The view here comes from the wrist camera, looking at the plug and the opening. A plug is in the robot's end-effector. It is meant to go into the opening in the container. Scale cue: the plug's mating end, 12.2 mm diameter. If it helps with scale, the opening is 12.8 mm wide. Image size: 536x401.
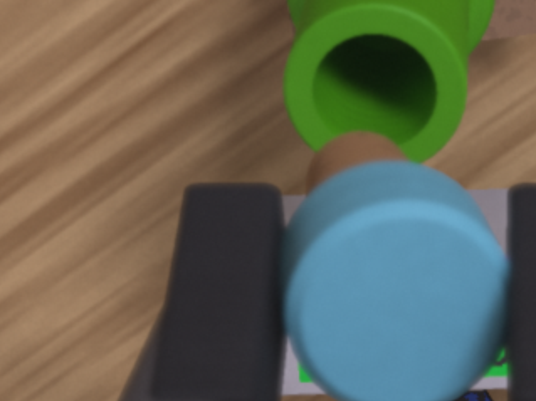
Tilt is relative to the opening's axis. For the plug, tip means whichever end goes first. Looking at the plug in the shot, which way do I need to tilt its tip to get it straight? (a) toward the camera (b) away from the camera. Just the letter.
a

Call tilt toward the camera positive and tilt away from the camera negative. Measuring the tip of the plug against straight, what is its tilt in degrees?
-7°

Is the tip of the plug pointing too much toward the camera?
No

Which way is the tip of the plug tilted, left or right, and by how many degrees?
Left, 9 degrees

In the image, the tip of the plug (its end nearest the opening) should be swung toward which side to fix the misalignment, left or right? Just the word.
right
